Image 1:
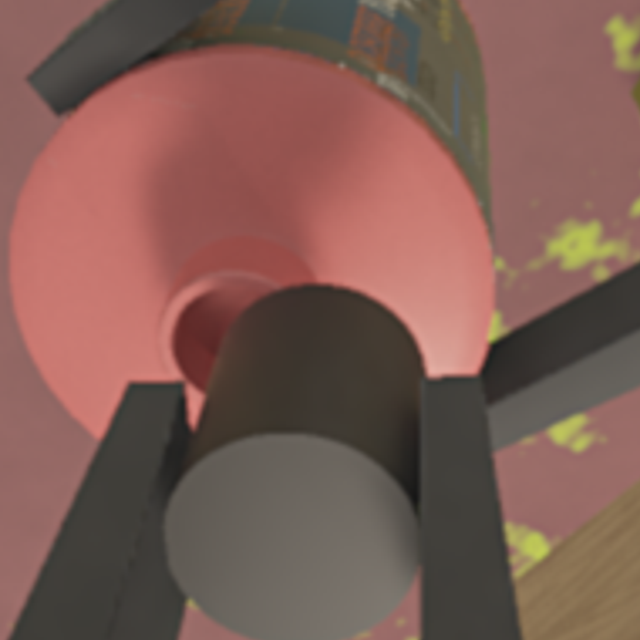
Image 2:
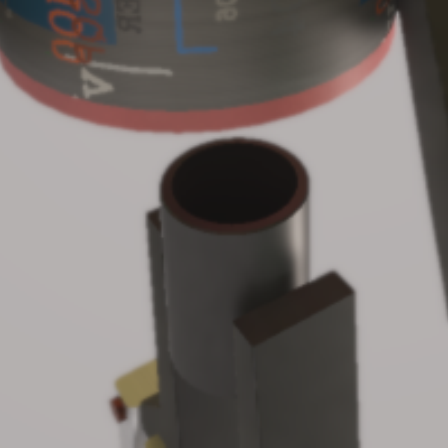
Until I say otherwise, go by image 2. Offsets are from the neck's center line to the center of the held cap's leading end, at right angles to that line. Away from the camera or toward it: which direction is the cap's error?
Toward the camera.
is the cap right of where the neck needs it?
yes
